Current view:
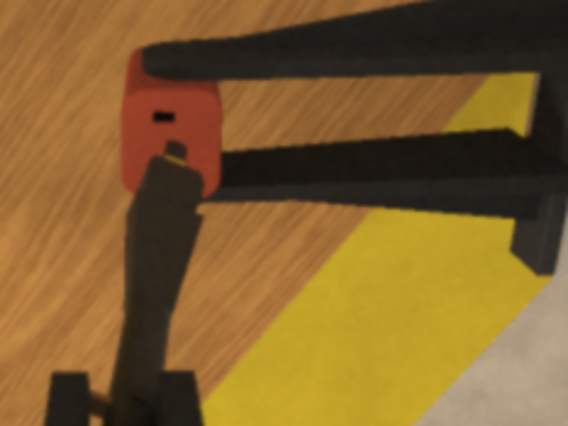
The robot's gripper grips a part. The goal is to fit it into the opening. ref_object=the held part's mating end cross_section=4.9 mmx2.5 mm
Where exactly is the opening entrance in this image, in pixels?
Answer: (163, 117)
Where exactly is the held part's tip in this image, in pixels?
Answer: (176, 143)
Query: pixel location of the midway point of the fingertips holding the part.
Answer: (123, 407)
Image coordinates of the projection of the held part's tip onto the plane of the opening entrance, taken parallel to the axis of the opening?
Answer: (176, 126)
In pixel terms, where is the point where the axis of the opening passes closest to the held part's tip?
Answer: (163, 133)
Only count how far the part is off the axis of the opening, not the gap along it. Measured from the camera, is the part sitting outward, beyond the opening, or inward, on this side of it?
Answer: Outward
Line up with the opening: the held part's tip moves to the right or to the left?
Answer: Left
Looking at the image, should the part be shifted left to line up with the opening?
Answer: Yes
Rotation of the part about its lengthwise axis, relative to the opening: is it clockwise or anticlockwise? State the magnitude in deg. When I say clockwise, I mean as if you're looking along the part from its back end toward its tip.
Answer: Unclear from this view: somewhere between 38.0° clockwise and 9.0° clockwise. I'd look again from closer, or from another side.
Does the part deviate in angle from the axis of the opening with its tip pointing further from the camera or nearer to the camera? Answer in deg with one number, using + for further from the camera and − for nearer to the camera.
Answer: -1.8
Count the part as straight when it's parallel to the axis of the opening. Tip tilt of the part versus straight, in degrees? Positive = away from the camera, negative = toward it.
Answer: -1.8°
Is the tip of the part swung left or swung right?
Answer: It's swung right.
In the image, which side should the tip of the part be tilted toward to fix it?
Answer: Left
